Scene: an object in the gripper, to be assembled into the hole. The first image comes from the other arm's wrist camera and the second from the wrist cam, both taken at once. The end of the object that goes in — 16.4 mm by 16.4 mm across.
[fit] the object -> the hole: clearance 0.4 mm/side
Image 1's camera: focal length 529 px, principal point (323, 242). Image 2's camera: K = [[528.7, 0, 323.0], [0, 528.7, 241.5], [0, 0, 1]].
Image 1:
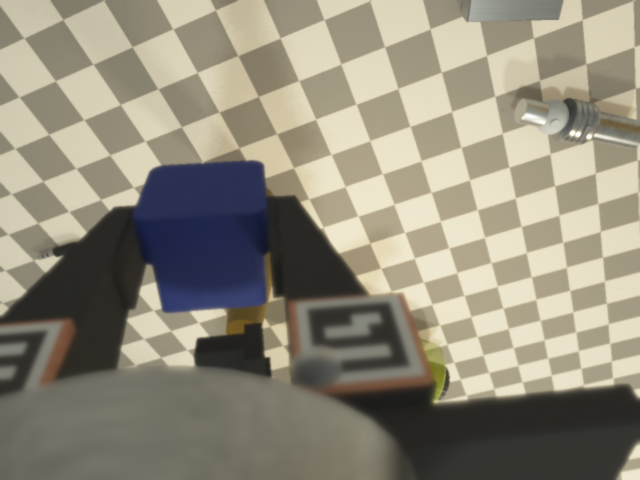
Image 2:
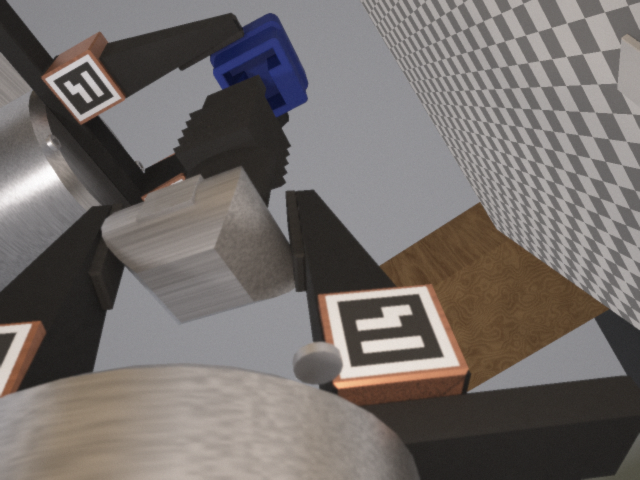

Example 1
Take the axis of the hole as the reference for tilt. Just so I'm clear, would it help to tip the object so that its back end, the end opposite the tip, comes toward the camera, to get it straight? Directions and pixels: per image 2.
Yes
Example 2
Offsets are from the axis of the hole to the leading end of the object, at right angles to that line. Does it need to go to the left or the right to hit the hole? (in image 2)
right
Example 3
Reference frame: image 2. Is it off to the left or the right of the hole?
left
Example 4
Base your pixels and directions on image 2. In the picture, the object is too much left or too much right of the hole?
Too much left
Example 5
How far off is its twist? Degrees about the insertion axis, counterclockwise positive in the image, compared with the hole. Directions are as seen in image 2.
-2
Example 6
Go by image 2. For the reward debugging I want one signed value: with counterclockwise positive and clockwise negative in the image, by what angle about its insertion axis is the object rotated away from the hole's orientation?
-2°
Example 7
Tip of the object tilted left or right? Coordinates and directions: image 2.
Right
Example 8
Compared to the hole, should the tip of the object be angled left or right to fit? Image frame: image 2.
Left.
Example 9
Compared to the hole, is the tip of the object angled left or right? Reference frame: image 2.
Right.
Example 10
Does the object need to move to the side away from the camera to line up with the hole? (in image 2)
No
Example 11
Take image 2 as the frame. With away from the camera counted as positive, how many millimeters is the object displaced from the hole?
0.9 mm
